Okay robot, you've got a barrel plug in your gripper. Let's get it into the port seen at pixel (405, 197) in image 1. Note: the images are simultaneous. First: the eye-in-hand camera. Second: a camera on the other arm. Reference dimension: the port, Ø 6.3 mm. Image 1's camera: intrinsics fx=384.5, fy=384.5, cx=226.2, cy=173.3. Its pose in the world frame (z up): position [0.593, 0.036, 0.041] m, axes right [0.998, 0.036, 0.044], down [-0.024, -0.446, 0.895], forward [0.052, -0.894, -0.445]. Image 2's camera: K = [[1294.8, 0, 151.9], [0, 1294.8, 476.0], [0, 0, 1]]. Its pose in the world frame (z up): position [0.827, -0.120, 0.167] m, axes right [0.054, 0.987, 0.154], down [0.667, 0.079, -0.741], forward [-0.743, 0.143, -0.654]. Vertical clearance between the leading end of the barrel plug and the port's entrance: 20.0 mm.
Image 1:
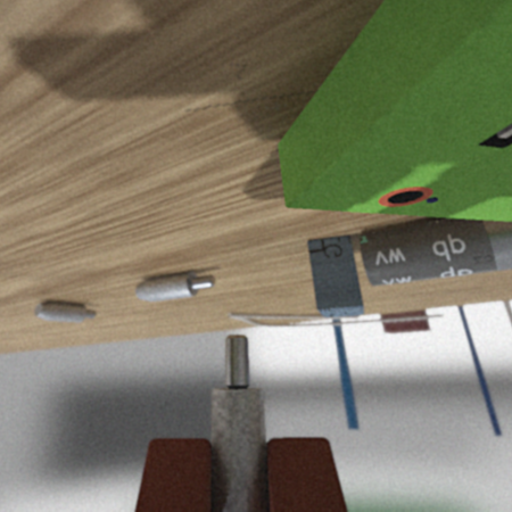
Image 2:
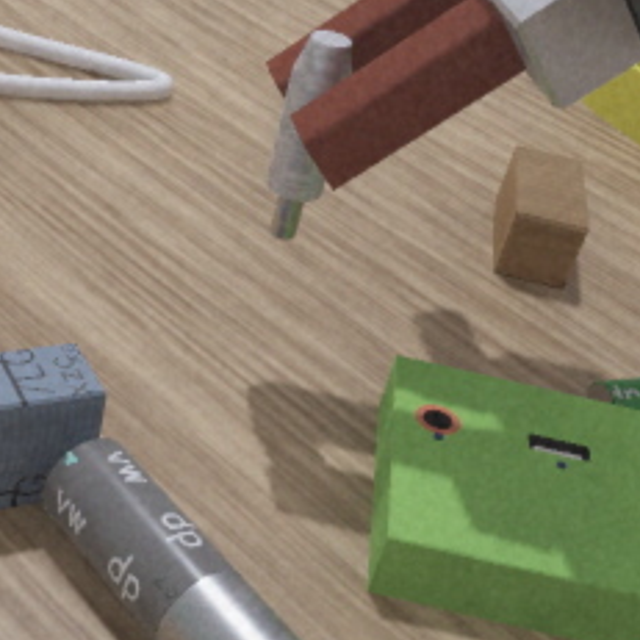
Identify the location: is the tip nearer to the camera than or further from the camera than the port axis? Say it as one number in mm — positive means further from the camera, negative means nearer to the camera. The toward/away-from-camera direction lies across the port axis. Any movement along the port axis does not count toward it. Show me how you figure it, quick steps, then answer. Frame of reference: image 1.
Image 1: tip at (236, 334), port at (405, 197)
Image 2: tip at (281, 236), port at (437, 419)
Let g be the gap along the axis, d the offset away from image 1's camera, and s the offset to the right in image 1
s ≈ -37.6 mm
In image 1 it looks 23.4 mm out along the axis: 0.94 g + 0.32 d + 0.09 s = 23.4
In image 2 it looks -42.4 mm across the axis (right is positive): -0.77 d + 0.64 s = -42.4
Solving: g = 20.4 mm, d = 23.8 mm
So: 23.8
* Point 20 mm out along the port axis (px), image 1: (436, 311)
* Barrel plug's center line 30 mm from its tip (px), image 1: (240, 499)
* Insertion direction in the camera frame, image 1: [-0.04, -0.89, 0.44]
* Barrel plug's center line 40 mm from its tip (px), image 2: (329, 45)
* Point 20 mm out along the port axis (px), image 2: (469, 338)
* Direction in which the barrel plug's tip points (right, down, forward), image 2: [-0.16, 0.76, 0.63]
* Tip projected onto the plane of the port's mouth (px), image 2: (261, 316)
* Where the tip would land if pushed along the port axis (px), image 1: (232, 250)
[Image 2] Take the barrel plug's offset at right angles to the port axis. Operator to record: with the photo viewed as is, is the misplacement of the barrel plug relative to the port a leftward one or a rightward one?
Leftward
